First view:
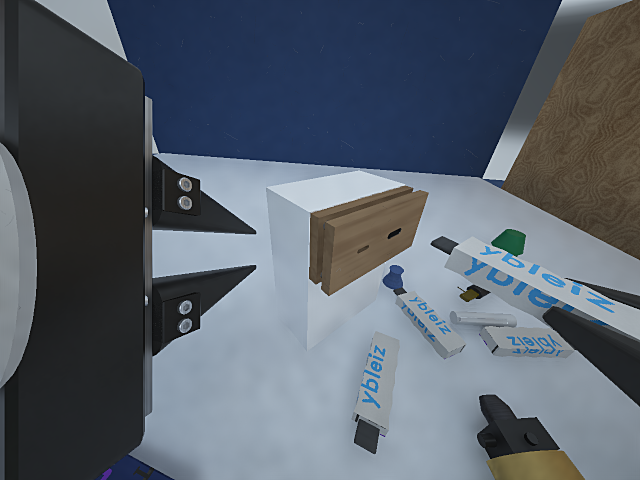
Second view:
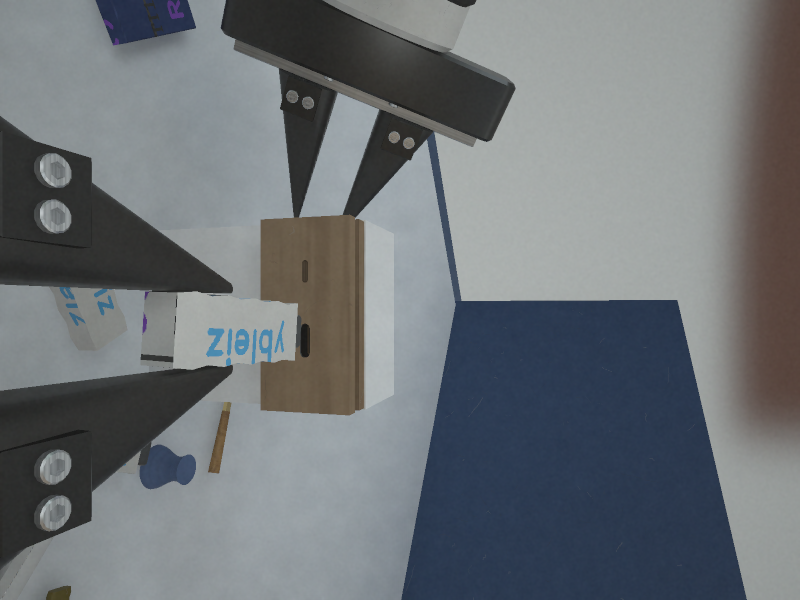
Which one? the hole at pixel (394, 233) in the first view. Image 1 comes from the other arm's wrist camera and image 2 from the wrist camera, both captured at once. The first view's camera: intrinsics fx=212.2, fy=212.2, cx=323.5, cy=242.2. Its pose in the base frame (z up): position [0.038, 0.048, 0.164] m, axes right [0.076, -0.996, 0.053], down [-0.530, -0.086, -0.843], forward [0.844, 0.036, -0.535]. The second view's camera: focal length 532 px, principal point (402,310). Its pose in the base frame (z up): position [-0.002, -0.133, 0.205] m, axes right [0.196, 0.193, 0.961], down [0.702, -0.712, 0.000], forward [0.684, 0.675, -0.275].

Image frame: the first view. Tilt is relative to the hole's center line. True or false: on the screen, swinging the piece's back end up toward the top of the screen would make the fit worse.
False
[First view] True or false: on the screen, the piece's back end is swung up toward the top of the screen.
False
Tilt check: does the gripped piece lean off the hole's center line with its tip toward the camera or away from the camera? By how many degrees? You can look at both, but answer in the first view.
away, 1.3°
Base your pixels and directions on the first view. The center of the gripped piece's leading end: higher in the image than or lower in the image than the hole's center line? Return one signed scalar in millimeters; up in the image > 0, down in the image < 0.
+6
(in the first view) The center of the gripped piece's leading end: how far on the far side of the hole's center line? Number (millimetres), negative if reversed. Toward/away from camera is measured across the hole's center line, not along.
-9
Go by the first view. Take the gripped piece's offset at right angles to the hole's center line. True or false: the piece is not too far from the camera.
True
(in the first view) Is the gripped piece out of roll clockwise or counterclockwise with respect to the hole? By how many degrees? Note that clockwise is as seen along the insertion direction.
clockwise, 2.2°
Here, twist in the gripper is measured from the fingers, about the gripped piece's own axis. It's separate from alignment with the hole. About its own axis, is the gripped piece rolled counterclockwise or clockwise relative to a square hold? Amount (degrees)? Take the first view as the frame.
clockwise, 2.2°
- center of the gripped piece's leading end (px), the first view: (436,240)
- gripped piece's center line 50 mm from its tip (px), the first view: (562,303)
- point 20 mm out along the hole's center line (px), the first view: (423,247)
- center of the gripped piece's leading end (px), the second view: (298,331)
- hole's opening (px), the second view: (304,340)
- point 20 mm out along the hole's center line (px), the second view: (282,343)
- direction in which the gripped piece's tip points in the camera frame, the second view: [0.31, 0.04, 0.95]
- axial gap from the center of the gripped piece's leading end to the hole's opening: 26 mm
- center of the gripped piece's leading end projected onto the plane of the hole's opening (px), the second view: (326,329)
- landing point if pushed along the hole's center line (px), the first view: (393,221)
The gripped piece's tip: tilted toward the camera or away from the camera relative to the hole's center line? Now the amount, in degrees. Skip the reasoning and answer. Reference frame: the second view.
toward, 1.7°
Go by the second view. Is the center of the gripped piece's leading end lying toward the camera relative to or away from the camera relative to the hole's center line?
toward
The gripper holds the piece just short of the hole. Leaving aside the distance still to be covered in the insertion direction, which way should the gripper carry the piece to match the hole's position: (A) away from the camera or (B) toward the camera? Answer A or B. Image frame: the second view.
A
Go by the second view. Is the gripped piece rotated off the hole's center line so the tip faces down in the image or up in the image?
down
